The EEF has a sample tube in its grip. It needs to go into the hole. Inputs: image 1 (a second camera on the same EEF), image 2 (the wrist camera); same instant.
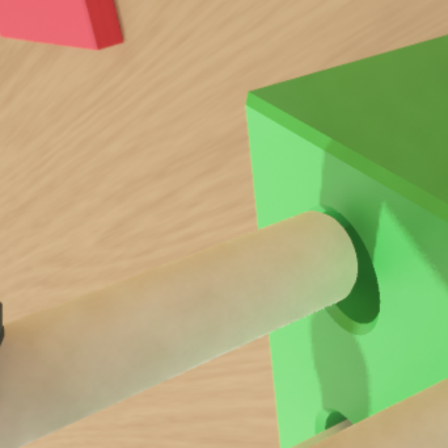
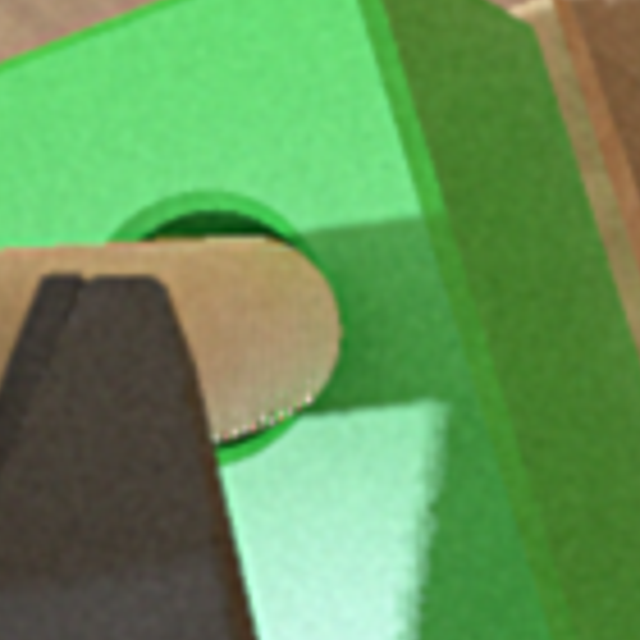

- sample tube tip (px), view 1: (328, 254)
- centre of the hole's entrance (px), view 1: (338, 270)
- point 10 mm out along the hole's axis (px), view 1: (269, 299)
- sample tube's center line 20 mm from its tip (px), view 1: (188, 312)
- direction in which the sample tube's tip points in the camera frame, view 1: [0.73, -0.34, 0.59]
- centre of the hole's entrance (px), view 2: (201, 328)
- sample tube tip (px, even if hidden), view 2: (252, 330)
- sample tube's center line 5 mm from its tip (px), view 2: (224, 335)
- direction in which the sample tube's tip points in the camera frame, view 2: [0.08, 0.01, 1.00]
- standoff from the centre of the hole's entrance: 2.5 mm
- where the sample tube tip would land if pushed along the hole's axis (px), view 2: (269, 332)
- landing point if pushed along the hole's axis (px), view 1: (345, 247)
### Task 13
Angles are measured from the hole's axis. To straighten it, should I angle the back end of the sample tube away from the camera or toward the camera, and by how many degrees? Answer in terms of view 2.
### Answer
Away from the camera, 7 degrees
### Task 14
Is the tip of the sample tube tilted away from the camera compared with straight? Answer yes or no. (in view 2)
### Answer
yes
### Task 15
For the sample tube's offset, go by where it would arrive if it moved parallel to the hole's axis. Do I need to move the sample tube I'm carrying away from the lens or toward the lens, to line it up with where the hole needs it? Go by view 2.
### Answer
I need to move it away from the lens.
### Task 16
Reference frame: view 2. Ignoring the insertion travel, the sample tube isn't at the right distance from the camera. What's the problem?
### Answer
It's too close to the camera.
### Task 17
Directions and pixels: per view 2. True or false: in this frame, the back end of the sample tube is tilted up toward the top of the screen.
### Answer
False
